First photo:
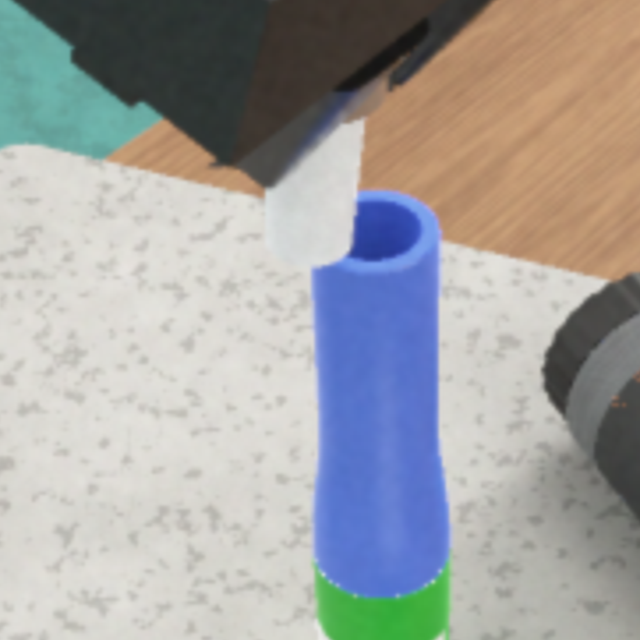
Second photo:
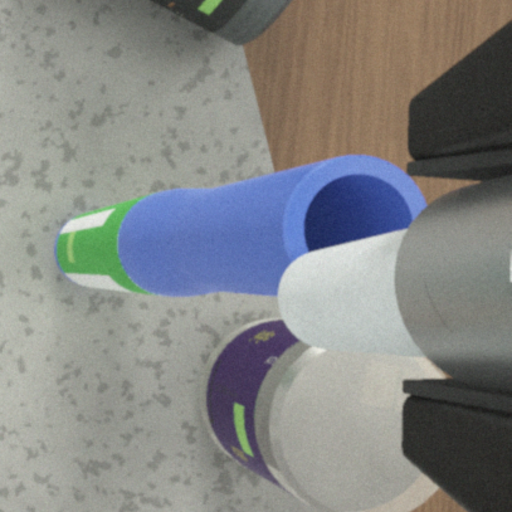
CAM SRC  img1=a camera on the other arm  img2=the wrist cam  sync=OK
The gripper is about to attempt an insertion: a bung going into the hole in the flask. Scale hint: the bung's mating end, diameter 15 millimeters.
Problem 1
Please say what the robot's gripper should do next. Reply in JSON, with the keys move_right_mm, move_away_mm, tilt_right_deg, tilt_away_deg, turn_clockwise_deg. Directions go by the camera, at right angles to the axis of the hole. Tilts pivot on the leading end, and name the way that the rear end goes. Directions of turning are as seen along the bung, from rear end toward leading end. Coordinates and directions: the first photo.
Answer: {"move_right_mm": 10.6, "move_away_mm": 4.4, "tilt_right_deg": -5, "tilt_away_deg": -3, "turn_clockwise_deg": 0}
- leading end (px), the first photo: (308, 240)
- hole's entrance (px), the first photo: (373, 229)
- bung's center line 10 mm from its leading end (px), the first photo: (310, 189)
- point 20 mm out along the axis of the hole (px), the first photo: (371, 129)
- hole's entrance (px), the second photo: (358, 228)
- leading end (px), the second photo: (326, 299)
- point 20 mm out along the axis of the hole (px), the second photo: (463, 220)
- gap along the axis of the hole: 1.9 mm
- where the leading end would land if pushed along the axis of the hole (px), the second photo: (318, 299)
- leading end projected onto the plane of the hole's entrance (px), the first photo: (308, 250)
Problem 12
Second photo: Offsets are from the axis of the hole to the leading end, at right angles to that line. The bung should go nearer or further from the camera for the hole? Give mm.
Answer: Further, 5.7 mm.
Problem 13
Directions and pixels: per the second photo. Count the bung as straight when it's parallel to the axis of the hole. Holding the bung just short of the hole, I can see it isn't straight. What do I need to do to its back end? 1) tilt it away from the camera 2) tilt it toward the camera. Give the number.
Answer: 2
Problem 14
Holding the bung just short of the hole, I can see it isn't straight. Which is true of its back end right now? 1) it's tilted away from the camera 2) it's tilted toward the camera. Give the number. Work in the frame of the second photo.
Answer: 1
